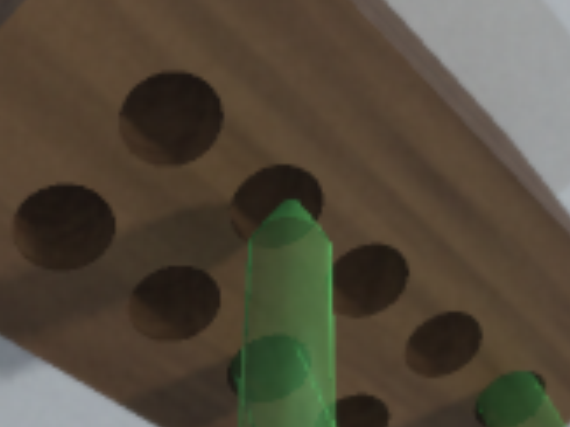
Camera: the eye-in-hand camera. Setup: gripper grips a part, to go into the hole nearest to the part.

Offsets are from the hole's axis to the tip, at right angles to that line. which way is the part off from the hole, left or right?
right
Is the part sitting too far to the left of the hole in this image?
No
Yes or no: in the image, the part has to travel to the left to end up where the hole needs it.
Yes
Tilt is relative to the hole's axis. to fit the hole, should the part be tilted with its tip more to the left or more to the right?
left
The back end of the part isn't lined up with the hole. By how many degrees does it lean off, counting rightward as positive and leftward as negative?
-16°
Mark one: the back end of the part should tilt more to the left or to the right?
right
